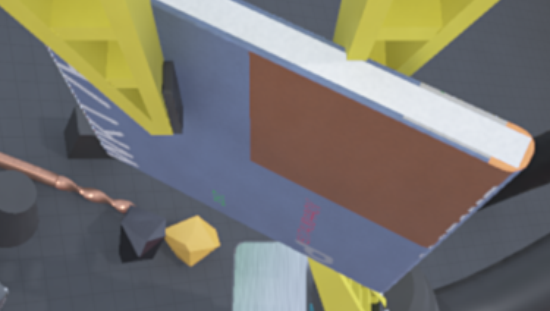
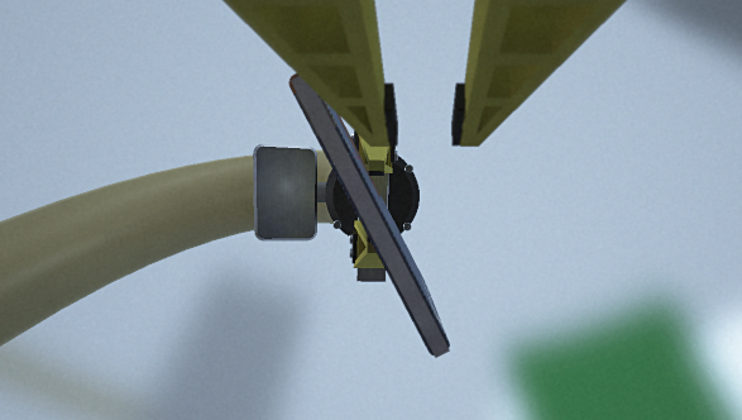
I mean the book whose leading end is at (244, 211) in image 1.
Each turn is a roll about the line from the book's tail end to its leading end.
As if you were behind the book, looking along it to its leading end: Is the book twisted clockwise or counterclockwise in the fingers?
clockwise
